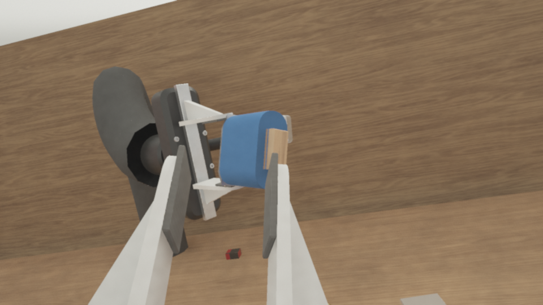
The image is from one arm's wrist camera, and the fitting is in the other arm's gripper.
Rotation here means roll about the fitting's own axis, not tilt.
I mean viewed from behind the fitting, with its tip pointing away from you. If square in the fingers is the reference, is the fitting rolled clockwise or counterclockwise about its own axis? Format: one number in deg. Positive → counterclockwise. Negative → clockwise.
19
